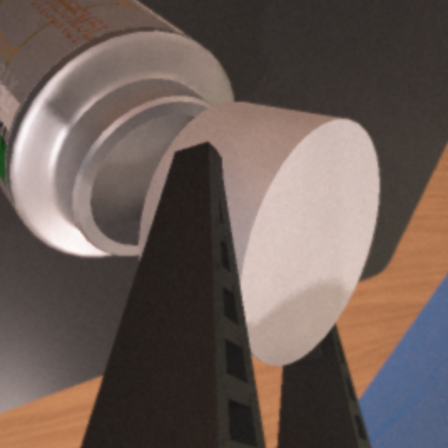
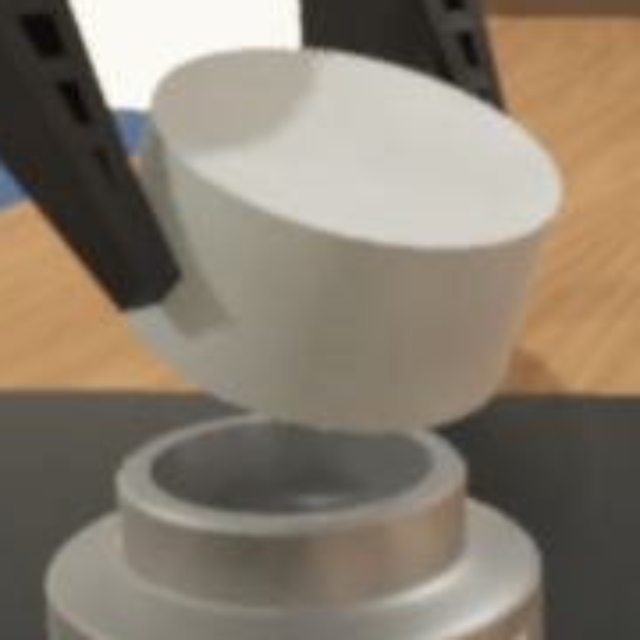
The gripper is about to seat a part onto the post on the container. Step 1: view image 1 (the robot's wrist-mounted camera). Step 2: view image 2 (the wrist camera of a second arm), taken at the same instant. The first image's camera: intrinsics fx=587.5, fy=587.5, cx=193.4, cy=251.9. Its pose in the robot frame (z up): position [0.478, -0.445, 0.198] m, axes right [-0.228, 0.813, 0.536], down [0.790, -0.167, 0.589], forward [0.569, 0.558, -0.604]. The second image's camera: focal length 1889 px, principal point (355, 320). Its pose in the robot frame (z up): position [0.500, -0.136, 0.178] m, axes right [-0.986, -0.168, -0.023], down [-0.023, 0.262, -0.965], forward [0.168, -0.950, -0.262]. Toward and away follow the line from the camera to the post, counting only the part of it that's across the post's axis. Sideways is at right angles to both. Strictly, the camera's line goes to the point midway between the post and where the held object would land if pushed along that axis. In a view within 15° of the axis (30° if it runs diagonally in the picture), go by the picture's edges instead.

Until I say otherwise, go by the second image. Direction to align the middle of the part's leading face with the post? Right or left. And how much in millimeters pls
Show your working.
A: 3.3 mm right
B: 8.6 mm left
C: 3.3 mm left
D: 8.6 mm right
Leading end at (312, 316), post at (291, 463)
Gap along the axis ≈ 21.0 mm
Pushed straight on, it lands at (316, 472)
Its miss has a component of 24.8 px right
Scale that way ≈ 7.62 px/mm
Offset = 24.8 / 7.62 = 3.3 mm
Answer: C
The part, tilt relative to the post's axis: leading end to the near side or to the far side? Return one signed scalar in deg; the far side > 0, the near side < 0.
16
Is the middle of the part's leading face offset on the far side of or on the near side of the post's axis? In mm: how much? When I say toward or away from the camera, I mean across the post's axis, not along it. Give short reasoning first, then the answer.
The second image: leading end at (312, 316), post at (291, 463)
The first image: leading end at (220, 215), post at (159, 184)
Let g be the gap along the axis, d the offset away from the second image's camera, and s the offset to the right in the second image
s ≈ 3.3 mm
In the second image it looks 18.5 mm out along the axis: 0.94 g + 0.33 d = 18.5
In the first image it looks 4.9 mm across the axis (right is positive): -0.81 d + 0.58 s = 4.9
Solving: g = 21.0 mm, d = -3.7 mm
Answer: 3.7 mm to the near side
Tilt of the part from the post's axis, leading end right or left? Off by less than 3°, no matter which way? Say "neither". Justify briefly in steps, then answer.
Leading end at (312, 316)
20 mm back along its center line: (347, 179)
If it were straight, that would be at (307, 162)
The difference has a component of 38.6 px right
At about 8.1 px/mm, that's 38.6 / 8.1 = 4.8 mm
Its tail end leans asin(4.8 / 20) = 14° that way, so its leading end points left
Answer: Left
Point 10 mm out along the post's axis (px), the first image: (180, 205)
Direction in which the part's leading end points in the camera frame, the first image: [-0.74, -0.29, 0.61]
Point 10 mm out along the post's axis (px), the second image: (289, 391)
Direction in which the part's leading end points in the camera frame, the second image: [-0.23, 0.84, 0.50]
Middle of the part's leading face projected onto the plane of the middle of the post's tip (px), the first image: (172, 169)
